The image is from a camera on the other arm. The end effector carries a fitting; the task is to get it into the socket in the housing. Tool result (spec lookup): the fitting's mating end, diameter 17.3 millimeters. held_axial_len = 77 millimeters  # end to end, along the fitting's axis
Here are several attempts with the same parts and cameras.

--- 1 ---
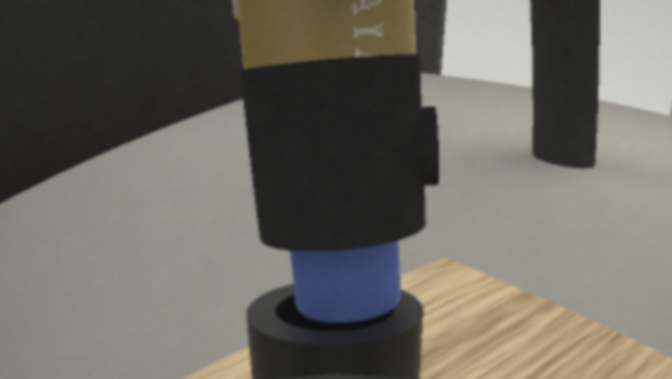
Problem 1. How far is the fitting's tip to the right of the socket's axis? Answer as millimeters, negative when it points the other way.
2.4
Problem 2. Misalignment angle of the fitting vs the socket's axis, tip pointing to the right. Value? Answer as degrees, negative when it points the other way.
5
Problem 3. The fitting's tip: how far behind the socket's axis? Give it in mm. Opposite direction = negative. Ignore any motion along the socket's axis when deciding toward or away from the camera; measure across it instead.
0.2
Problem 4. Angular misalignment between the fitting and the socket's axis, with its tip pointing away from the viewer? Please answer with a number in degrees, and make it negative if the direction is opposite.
0
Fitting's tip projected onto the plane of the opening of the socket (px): [349, 306]
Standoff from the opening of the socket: 0.8 mm

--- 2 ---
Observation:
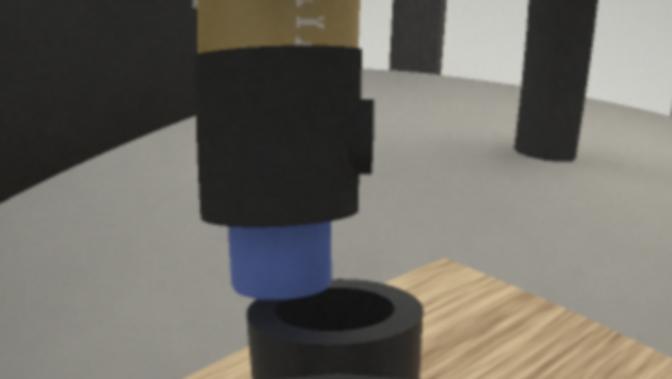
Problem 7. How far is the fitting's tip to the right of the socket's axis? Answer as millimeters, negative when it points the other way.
-8.8
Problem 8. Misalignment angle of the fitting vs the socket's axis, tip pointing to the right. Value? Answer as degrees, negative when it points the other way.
0
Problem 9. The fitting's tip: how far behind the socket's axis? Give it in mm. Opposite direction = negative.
5.9
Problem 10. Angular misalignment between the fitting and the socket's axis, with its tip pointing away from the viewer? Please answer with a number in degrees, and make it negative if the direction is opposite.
-2
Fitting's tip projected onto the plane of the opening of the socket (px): [282, 297]
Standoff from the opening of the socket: 2.4 mm

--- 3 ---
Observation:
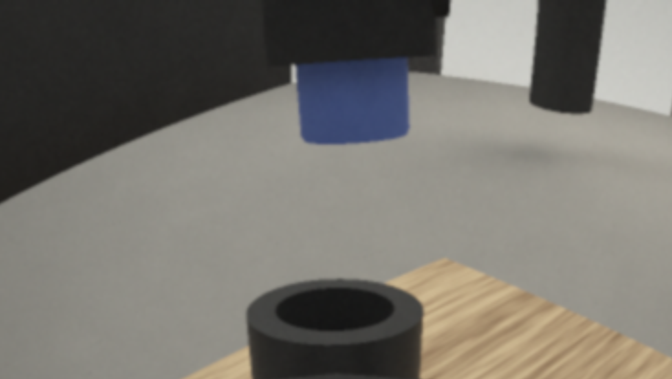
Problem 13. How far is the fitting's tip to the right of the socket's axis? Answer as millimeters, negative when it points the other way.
3.2
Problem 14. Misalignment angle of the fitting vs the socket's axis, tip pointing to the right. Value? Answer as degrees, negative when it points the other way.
4
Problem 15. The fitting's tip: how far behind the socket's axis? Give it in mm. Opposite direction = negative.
6.5
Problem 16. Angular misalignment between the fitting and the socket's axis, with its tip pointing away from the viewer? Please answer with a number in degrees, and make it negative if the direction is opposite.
2
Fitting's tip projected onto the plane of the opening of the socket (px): [353, 293]
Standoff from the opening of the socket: 27.6 mm

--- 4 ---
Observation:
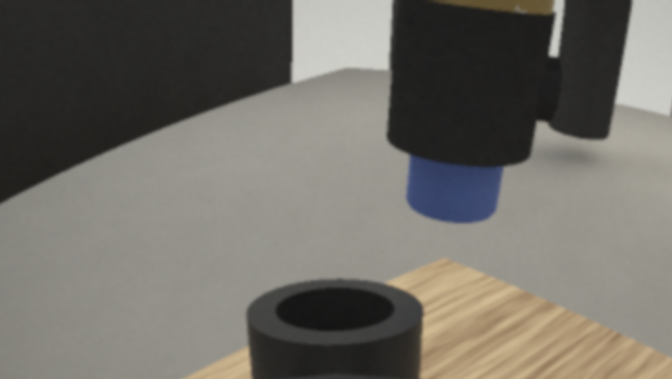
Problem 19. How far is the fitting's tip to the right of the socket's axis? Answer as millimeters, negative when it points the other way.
19.9
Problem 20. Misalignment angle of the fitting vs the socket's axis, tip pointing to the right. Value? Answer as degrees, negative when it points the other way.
-2
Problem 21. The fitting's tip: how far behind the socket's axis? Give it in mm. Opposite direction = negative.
22.9
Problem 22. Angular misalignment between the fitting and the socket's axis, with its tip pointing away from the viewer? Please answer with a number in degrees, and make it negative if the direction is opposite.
11
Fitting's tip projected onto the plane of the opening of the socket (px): [446, 268]
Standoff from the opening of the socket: 13.0 mm

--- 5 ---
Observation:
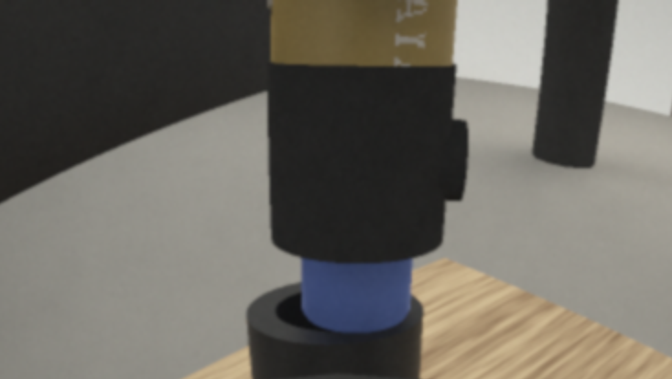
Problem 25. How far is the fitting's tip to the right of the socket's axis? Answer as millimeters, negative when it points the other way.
3.5
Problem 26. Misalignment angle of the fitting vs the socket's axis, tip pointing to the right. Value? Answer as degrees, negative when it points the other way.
0
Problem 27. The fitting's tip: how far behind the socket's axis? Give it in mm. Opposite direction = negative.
-2.6
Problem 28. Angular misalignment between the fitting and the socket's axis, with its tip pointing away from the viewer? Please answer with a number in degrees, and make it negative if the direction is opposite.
4
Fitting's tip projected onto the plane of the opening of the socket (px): [356, 313]
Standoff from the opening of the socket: 0.7 mm

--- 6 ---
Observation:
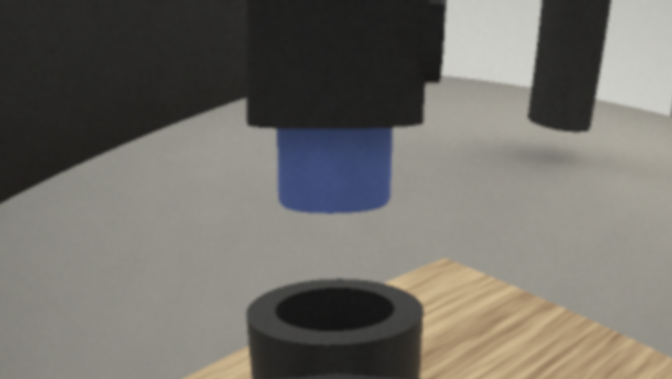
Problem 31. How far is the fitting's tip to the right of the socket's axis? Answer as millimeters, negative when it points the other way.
0.0
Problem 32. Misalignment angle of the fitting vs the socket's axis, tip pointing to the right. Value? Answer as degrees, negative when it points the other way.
0
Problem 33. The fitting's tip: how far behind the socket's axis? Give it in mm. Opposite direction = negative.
0.0
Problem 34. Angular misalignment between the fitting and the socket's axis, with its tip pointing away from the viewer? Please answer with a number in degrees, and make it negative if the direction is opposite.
0
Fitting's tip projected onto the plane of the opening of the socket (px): [334, 307]
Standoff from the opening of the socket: 17.9 mm

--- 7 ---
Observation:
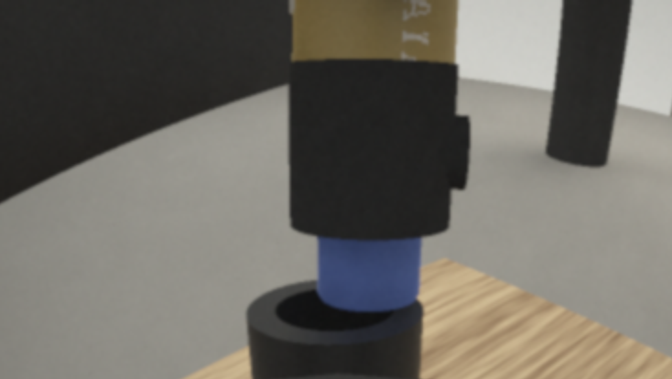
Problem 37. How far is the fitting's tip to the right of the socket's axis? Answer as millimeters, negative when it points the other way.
5.7
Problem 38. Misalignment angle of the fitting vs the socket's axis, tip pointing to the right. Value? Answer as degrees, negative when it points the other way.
0
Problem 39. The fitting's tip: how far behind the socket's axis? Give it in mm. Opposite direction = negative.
4.7
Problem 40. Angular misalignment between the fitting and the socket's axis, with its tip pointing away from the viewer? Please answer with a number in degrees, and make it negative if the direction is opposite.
-2
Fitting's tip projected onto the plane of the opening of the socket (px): [368, 297]
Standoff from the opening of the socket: 0.4 mm

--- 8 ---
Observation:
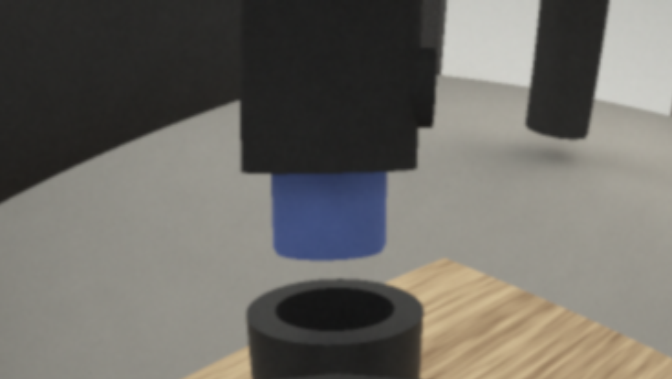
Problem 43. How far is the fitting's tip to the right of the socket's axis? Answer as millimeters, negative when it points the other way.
-0.8
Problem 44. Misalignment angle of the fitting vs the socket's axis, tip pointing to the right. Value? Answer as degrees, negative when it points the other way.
0
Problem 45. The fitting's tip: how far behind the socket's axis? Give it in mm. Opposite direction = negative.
-3.1
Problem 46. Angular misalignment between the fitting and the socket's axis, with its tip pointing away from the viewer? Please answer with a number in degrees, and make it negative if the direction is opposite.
-6
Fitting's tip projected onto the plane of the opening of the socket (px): [330, 314]
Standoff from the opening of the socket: 10.9 mm
